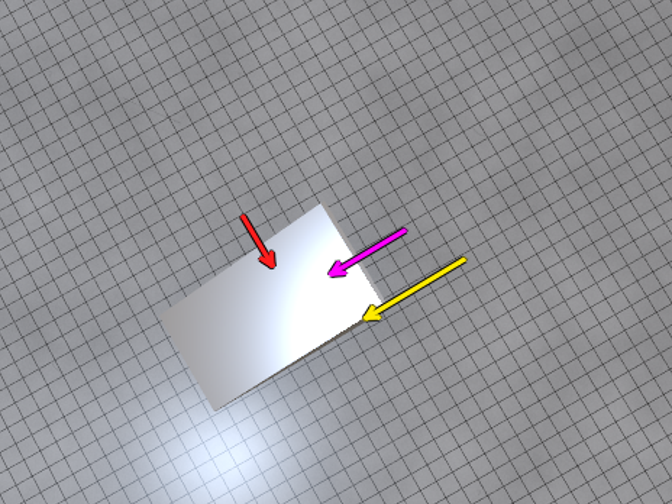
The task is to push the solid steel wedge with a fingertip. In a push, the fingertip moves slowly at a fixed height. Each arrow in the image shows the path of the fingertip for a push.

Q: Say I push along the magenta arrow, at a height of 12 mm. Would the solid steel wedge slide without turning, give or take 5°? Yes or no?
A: Yes
